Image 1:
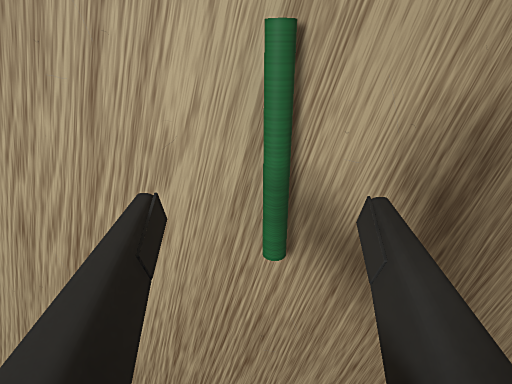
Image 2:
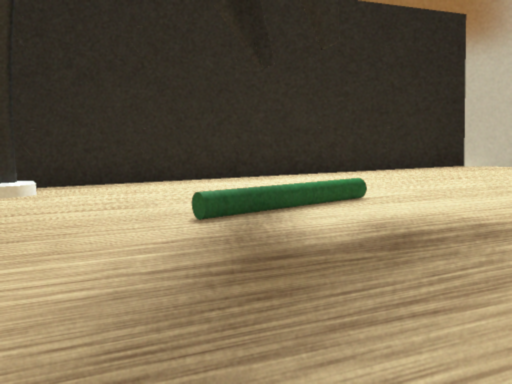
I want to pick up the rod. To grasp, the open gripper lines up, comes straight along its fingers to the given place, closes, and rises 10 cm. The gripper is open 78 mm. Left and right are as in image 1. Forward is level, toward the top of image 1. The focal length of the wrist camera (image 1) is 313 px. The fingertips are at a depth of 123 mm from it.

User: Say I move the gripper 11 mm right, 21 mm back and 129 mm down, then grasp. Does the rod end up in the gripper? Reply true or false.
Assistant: true

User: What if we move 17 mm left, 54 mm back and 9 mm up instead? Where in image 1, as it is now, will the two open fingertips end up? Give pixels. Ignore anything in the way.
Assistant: [133, 321] and [309, 326]

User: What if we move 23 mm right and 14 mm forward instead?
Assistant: [220, 172] and [430, 176]

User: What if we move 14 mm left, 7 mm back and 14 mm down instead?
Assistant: [143, 205] and [318, 208]

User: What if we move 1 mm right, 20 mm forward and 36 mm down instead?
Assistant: [182, 133] and [348, 135]
